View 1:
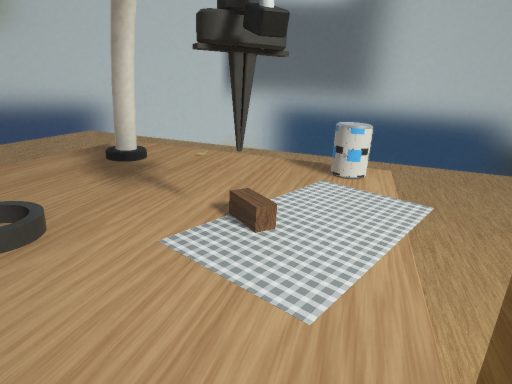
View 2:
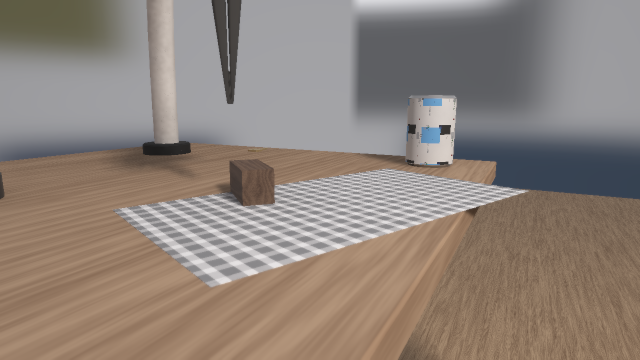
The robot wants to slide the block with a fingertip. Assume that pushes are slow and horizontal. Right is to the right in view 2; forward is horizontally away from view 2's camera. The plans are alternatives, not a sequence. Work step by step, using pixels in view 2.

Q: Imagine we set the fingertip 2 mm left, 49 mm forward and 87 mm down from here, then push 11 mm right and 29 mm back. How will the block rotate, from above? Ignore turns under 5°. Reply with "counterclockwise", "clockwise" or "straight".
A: Center of mass: (250, 180)
Path: (240, 178) to (245, 183)
The line of the push goes through the center of mass.
That leaves almost no lever to turn it.
Answer: straight

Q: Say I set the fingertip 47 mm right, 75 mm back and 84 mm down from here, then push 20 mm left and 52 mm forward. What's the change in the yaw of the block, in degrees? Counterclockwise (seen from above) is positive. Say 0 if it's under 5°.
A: Center of mass: (250, 180)
Path: (268, 201) to (254, 188)
The line of the push goes through the center of mass.
That leaves almost no lever to turn it.
Answer: 0

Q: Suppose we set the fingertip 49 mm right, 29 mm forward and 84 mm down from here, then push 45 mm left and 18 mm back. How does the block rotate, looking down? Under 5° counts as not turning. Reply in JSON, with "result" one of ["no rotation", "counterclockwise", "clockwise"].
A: Center of mass: (250, 180)
Path: (281, 179) to (238, 182)
Looking along the push, its line passes 20 mm right of the center of mass.
Pushing on the right turns it counterclockwise.
Answer: {"result": "counterclockwise"}

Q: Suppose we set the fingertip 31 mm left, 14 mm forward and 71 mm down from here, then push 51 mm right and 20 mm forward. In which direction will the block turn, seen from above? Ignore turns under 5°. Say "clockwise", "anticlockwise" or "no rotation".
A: Center of mass: (250, 180)
Path: (207, 169) to (256, 167)
Looking along the push, its line passes 36 mm left of the center of mass.
Pushing on the left turns it clockwise.
Answer: clockwise

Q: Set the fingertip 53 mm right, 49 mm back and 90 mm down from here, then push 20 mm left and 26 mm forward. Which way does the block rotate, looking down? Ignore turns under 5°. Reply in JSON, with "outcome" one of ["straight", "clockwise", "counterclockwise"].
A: Center of mass: (250, 180)
Path: (278, 200) to (261, 194)
The line of the push goes through the center of mass.
That leaves almost no lever to turn it.
Answer: {"outcome": "straight"}

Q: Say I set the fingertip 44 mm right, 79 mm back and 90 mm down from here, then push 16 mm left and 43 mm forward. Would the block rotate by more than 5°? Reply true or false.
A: Center of mass: (250, 180)
Path: (264, 208) to (253, 197)
Looking along the push, its line passes 4 mm left of the center of mass.
That leaves almost no lever to turn it.
Answer: false
